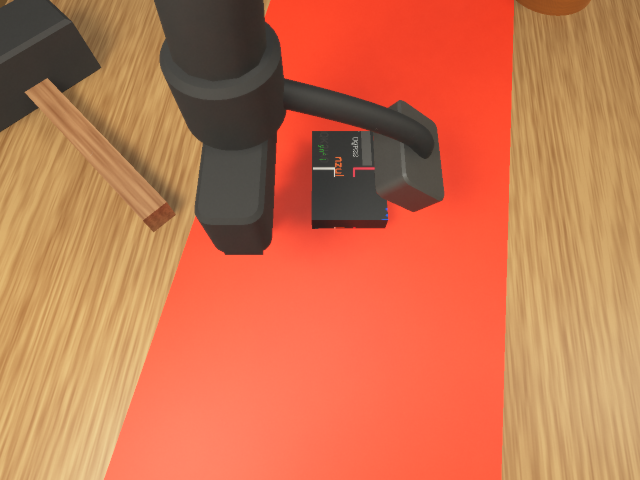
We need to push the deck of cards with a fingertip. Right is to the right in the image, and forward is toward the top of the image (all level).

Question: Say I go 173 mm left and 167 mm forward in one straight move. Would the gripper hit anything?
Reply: Yes
